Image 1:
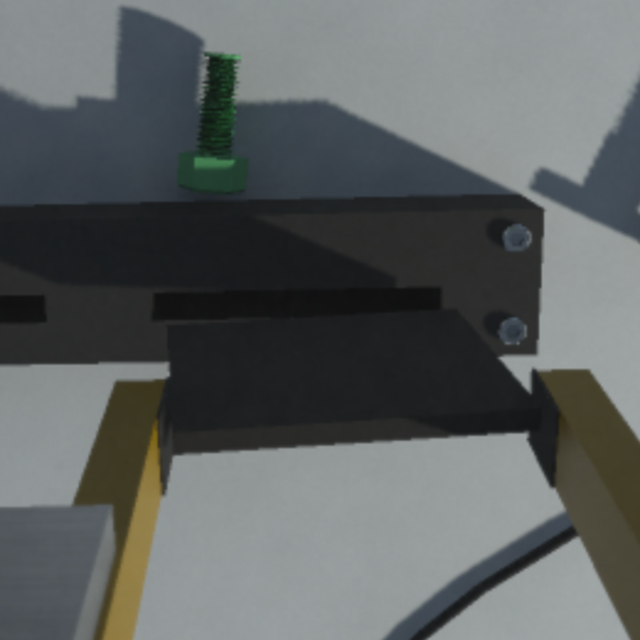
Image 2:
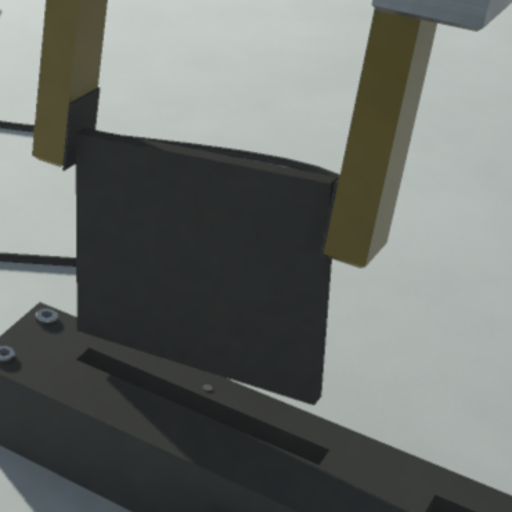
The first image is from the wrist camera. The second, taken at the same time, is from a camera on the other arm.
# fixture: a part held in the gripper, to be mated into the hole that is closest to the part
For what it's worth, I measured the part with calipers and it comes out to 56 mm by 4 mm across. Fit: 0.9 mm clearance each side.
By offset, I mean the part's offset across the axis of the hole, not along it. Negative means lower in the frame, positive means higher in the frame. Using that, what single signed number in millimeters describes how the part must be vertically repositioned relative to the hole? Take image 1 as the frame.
+2.5 mm
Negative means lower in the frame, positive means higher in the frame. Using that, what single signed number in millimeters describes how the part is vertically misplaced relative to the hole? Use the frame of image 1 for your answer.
-2.5 mm
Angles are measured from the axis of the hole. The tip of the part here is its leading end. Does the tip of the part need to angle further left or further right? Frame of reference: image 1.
Further right
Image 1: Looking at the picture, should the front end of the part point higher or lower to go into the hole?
lower
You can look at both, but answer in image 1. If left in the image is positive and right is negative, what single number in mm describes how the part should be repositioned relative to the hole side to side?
+3.0 mm
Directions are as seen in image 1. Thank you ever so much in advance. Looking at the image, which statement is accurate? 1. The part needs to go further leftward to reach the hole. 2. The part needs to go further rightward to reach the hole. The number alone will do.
1
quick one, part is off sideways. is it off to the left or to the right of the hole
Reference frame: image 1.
to the right
